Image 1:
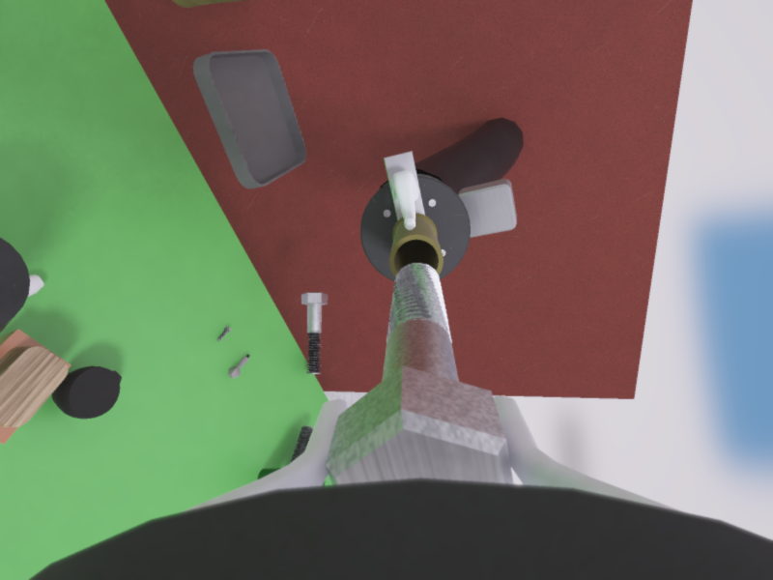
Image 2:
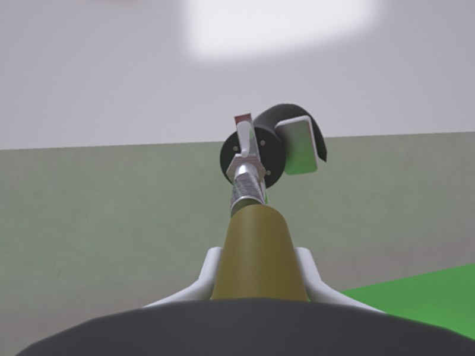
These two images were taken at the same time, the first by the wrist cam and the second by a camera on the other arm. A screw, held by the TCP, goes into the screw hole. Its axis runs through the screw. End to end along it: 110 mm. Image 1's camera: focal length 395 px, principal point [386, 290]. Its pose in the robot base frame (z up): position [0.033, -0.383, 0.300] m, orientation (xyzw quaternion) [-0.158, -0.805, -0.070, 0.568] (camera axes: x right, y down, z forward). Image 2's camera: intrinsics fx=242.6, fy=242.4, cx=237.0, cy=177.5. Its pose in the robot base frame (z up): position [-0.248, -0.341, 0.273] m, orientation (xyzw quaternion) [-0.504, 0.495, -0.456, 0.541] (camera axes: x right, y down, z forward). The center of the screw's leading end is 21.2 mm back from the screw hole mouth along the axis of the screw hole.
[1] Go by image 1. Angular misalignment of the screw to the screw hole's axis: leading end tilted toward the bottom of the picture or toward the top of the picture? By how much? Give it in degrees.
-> Up, 3 degrees
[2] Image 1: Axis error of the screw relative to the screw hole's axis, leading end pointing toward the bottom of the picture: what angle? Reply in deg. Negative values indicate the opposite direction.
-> -3
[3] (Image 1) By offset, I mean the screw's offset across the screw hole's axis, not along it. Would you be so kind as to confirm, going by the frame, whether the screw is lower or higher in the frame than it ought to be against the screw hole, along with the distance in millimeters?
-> Lower, 4.7 mm
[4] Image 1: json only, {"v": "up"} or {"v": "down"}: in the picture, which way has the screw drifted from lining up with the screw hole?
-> {"v": "down"}
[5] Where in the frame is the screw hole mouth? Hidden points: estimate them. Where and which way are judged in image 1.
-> [416, 261]
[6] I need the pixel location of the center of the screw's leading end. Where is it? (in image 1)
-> [416, 283]
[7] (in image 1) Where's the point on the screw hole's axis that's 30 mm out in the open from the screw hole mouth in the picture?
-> [417, 278]
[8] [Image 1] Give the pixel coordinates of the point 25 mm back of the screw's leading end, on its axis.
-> [417, 306]
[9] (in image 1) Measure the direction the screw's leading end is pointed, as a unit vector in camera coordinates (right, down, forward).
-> [0.06, -0.35, 0.93]
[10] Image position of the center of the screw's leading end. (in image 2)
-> [248, 214]
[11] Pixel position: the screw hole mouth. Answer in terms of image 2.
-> [257, 232]
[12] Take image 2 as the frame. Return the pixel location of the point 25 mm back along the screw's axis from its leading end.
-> [247, 198]
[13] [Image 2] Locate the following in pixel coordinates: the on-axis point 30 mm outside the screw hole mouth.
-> [257, 206]
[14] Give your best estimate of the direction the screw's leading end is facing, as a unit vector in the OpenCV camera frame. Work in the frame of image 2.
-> [-0.02, 0.24, -0.97]
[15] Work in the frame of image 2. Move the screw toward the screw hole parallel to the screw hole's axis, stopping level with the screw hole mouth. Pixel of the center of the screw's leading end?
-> [247, 234]
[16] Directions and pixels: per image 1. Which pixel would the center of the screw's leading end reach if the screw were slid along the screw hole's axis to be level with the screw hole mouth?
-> [416, 270]
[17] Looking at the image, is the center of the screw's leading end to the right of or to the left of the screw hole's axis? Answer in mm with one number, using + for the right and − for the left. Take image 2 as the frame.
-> -4.6
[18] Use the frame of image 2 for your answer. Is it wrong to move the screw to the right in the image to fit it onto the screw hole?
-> No
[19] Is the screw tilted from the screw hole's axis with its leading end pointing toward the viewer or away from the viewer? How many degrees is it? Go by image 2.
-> Toward, 1 degree
